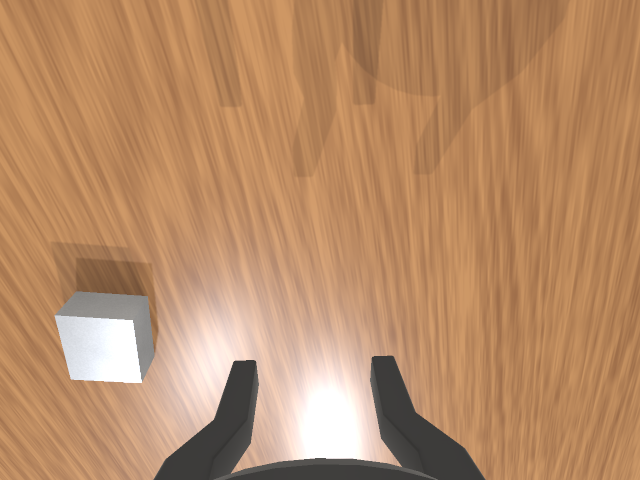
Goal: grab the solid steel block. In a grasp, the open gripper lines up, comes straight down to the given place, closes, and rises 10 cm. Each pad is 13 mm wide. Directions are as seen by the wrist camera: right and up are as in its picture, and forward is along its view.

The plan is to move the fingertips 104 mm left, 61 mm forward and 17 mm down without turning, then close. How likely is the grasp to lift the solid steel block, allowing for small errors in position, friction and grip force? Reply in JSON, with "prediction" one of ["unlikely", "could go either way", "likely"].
{"prediction": "could go either way"}

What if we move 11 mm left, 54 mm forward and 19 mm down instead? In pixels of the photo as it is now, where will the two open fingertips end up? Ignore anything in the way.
(253, 373) and (334, 371)

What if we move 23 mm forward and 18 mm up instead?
(267, 309) and (364, 306)

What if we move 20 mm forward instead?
(265, 356) and (364, 353)

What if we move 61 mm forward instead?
(276, 331) and (355, 329)

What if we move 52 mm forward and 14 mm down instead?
(274, 365) and (356, 362)

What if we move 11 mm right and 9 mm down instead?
(288, 400) and (401, 396)

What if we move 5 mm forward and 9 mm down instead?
(259, 392) and (369, 389)
